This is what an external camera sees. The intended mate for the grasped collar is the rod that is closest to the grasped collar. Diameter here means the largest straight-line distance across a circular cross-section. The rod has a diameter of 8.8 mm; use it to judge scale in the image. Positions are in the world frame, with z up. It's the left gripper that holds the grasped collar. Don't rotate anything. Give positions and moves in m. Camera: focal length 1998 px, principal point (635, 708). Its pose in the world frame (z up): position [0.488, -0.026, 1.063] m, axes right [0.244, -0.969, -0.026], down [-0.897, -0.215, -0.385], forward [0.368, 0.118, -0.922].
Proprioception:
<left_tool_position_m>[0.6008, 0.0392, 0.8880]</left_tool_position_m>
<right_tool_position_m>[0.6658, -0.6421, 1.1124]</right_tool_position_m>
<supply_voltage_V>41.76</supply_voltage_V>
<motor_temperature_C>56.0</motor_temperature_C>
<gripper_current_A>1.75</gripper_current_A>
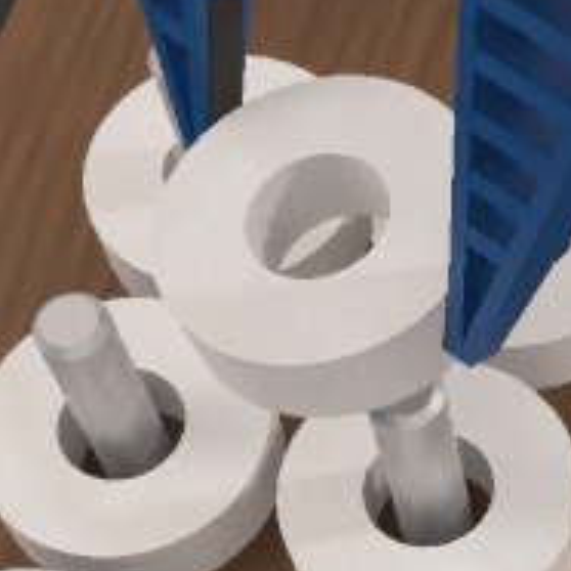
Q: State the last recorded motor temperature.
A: 56.0 C
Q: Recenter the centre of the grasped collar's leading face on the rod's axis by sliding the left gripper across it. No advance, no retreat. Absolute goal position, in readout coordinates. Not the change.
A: [0.5916, 0.0308, 0.8880]
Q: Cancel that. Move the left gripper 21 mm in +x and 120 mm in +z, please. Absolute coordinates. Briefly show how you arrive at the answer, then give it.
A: Now at [0.6008, 0.0392, 0.8880]
Move by [0.0210, 0.0000, 0.1200]
x: 0.6008 + 0.0210 = 0.6218
y: 0.0392 + 0.0000 = 0.0392
z: 0.8880 + 0.1200 = 1.0080
=> [0.6218, 0.0392, 1.0080]
